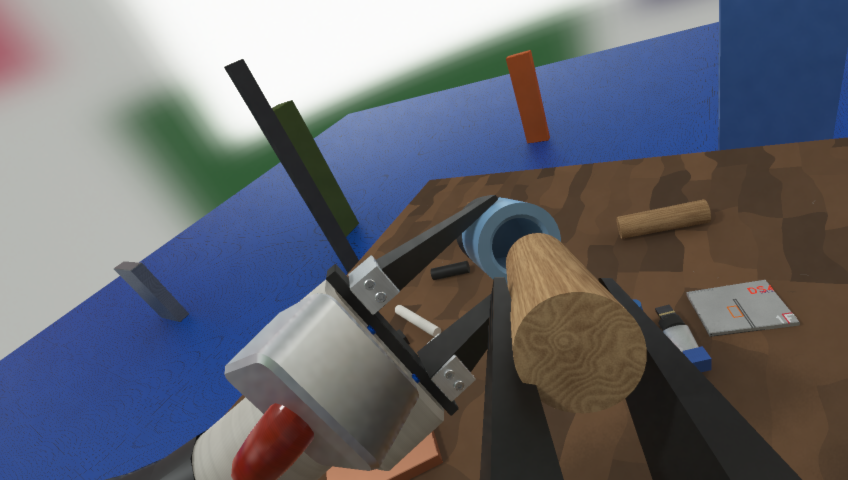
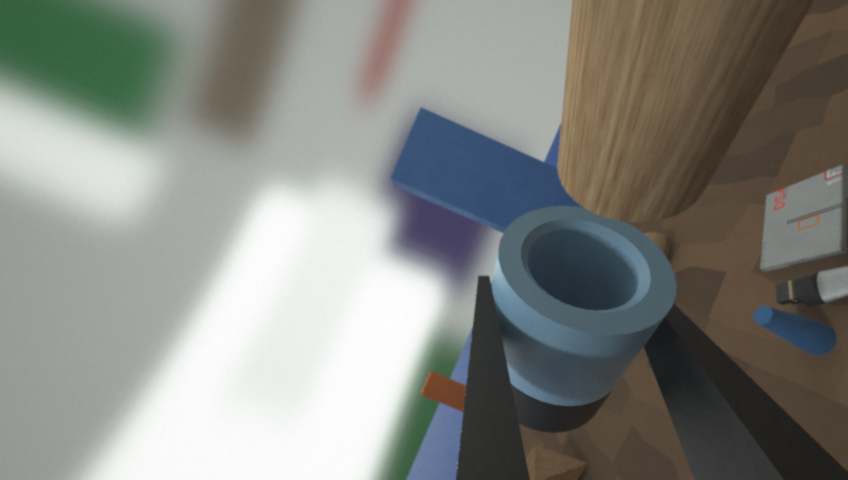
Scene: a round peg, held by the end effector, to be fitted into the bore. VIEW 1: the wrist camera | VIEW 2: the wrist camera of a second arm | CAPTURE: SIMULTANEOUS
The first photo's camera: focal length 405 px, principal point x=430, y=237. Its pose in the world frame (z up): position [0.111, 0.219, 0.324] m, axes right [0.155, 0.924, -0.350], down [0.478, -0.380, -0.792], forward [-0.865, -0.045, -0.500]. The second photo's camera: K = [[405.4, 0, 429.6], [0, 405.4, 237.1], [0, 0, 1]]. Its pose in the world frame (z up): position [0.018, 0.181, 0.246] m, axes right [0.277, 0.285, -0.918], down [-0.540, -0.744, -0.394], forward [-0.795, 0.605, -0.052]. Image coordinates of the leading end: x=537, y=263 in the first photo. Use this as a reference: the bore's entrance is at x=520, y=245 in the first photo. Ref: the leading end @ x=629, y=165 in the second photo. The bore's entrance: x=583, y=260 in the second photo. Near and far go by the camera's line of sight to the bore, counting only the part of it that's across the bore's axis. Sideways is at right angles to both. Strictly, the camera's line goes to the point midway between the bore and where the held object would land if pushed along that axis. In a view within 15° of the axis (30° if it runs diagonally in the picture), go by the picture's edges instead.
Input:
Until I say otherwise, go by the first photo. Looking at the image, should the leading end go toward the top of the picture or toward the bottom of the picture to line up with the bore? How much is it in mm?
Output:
up, 3.5 mm

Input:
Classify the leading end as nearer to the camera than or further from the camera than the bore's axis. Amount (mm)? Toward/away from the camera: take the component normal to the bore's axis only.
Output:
nearer, 2.5 mm

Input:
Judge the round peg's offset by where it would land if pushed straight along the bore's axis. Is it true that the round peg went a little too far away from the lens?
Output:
No

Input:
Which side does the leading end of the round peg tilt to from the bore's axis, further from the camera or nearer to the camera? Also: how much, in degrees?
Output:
further, 16 degrees

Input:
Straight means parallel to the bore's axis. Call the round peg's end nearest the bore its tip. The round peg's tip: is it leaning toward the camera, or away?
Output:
away
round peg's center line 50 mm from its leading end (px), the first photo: x=552, y=297
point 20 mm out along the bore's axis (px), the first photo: x=535, y=253
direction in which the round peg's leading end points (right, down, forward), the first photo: [0.17, -0.14, 0.98]
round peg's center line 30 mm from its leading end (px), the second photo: x=676, y=12
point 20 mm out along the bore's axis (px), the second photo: x=608, y=199
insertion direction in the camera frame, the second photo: [-0.01, 0.71, 0.70]
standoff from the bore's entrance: 31.9 mm
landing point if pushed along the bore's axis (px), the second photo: x=584, y=273
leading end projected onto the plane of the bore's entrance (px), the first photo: x=512, y=249

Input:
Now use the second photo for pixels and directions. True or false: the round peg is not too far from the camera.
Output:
True

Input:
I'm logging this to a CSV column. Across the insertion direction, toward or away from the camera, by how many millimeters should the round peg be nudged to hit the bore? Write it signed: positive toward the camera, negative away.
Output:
-4.2
